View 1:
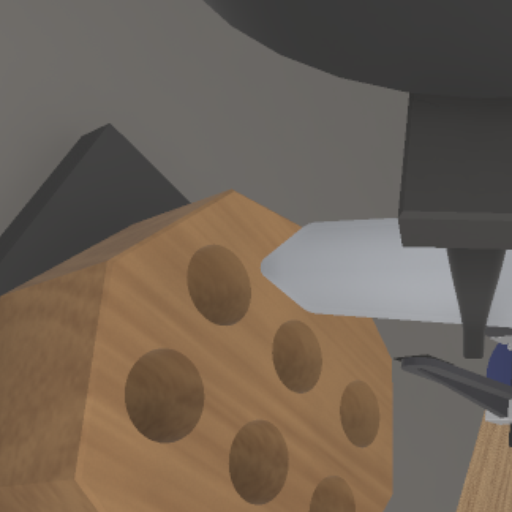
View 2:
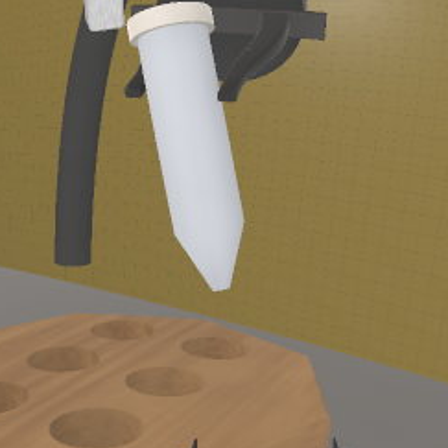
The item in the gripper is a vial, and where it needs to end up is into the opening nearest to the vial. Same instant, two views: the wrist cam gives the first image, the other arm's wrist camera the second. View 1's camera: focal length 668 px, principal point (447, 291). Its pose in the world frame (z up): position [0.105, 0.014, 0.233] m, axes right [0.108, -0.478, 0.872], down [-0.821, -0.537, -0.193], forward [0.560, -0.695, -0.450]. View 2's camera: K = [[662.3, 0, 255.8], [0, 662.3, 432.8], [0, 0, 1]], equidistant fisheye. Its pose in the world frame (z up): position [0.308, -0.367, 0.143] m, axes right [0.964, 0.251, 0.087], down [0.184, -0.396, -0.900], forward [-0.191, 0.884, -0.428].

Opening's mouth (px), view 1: (220, 285)
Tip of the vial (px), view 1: (269, 267)
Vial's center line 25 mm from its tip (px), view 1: (319, 267)
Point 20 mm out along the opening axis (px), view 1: (262, 273)
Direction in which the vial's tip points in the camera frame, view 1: [-0.79, -0.03, 0.61]
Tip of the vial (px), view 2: (221, 289)
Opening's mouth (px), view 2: (215, 347)
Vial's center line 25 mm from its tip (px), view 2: (209, 230)
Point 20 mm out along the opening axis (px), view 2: (219, 301)
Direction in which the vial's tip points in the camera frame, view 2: [0.18, 0.93, 0.33]
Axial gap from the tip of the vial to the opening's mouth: 25.0 mm
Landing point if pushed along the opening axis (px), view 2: (217, 346)
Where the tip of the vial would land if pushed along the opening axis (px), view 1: (216, 282)
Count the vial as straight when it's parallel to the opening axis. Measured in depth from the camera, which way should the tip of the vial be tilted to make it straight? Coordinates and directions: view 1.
Toward the camera
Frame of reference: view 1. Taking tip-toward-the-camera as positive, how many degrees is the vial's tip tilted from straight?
-13 degrees
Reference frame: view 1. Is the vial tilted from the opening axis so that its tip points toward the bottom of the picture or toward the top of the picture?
Up
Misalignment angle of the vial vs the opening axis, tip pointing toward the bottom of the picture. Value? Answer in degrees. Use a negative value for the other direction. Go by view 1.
-10
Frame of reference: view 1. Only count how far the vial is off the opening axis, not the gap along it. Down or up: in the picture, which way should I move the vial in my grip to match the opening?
down
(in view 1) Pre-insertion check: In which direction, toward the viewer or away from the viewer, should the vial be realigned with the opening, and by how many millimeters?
Away from the viewer, 1.6 mm
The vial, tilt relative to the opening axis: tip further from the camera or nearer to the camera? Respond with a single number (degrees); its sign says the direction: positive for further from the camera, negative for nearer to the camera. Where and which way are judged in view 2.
-6
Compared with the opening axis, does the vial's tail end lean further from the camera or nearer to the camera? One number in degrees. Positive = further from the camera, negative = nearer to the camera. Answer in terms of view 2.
6
